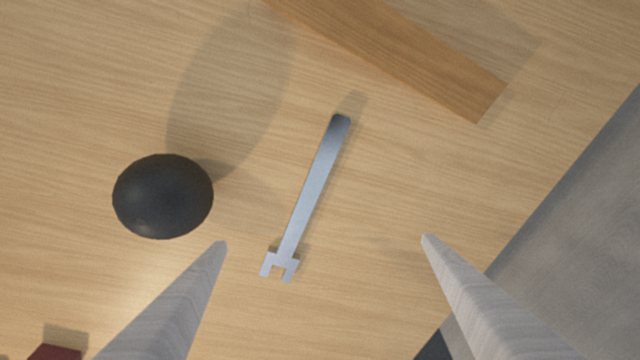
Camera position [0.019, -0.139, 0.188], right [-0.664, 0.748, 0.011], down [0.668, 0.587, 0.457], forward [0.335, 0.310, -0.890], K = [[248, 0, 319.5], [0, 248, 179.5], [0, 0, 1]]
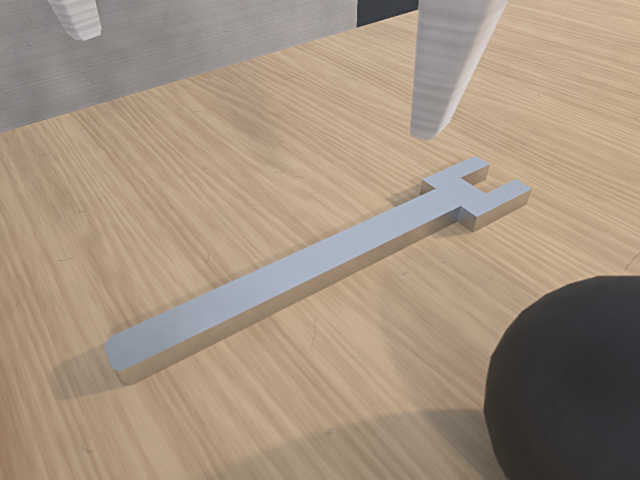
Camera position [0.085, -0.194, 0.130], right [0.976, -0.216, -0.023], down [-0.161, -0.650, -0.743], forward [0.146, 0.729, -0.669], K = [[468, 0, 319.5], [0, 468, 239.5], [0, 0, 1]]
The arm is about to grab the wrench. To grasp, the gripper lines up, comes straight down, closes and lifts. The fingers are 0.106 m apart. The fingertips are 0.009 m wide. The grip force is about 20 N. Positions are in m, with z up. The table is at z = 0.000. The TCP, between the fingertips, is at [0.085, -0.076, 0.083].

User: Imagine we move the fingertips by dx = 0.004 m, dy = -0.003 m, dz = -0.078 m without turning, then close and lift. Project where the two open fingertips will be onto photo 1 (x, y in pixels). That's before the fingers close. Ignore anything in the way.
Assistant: [251, 181] and [379, 176]

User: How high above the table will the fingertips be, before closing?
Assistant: 0.005 m

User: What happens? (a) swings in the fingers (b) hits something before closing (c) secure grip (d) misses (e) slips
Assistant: e
